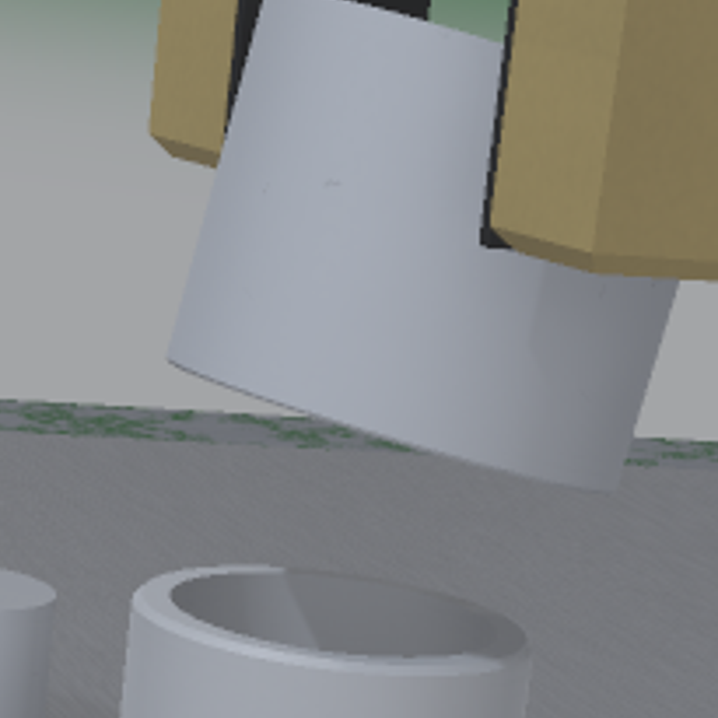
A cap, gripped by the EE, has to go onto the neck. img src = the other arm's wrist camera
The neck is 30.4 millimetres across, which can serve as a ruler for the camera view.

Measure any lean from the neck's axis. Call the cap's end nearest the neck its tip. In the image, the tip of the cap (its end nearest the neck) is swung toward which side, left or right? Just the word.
left
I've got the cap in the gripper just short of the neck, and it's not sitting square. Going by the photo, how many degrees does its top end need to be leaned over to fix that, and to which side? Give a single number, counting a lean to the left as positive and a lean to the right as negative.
9.0°
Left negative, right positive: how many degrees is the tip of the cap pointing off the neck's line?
-9.0°
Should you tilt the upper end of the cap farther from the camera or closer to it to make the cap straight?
closer
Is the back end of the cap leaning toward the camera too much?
No
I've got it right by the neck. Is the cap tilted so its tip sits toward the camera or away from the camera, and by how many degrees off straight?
Tip toward the camera, 6.1°
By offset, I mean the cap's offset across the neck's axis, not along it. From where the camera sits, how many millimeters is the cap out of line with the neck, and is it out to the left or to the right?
2.5 mm, to the right
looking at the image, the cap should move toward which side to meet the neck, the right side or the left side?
the left side
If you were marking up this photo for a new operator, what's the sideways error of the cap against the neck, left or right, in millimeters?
Right, 2.5 mm
